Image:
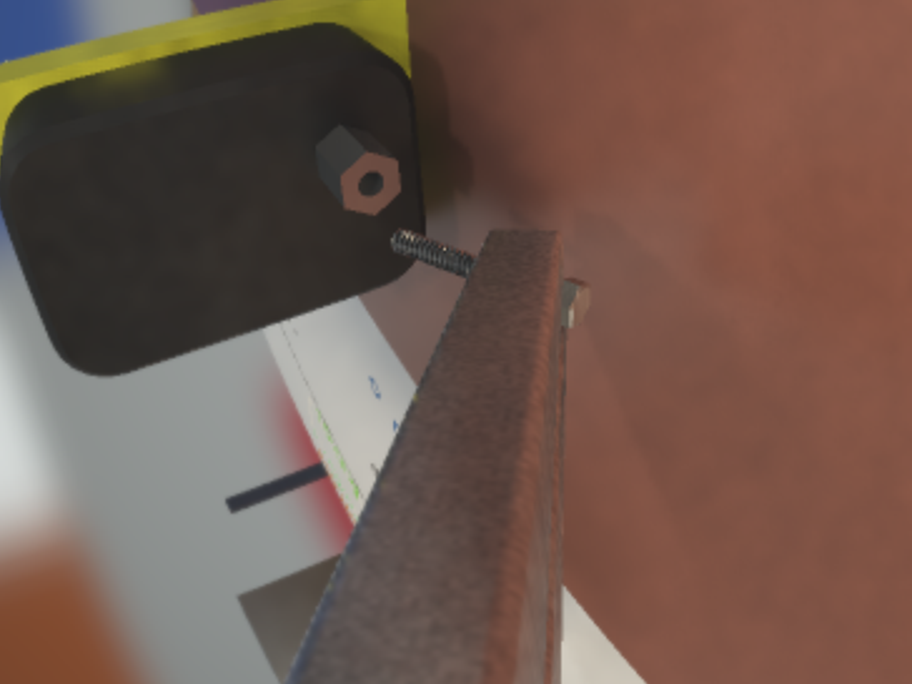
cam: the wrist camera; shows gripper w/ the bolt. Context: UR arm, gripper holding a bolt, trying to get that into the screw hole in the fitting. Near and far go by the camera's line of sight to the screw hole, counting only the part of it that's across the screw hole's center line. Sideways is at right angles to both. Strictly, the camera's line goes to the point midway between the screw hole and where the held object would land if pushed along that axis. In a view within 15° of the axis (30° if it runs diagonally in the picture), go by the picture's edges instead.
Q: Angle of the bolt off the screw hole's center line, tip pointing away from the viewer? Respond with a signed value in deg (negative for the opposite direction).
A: -17.3
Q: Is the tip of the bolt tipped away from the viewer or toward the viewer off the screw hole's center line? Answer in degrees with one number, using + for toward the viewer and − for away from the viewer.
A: 17.3
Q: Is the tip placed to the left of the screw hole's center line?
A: yes
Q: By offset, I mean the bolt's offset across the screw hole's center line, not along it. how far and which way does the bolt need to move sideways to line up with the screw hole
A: 2.2 mm right
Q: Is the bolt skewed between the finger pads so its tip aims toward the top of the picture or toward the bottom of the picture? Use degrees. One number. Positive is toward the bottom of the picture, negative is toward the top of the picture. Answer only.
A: -3.6
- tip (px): (398, 239)
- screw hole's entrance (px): (371, 184)
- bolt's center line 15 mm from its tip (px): (508, 280)
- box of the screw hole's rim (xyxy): [358, 171, 383, 196]
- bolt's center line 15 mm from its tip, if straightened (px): (458, 305)
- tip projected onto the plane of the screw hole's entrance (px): (354, 190)
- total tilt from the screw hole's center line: 28.0°
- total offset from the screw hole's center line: 2.4 mm
